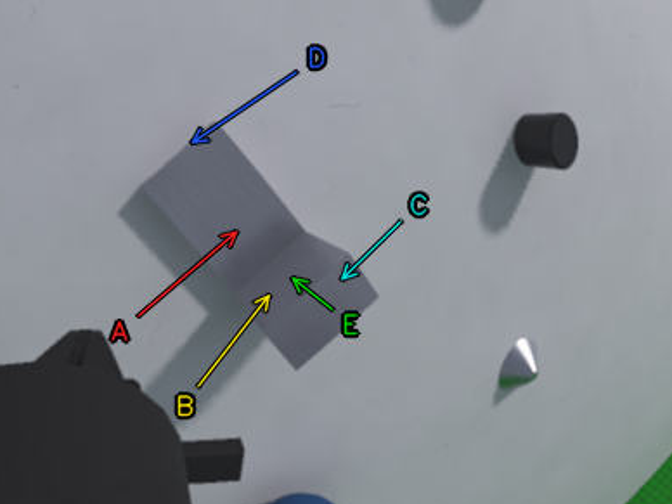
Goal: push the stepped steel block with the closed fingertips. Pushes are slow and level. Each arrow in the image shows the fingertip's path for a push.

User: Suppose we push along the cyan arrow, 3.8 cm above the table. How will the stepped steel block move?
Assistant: It slides, and turns clockwise by about 15° (seen from above).
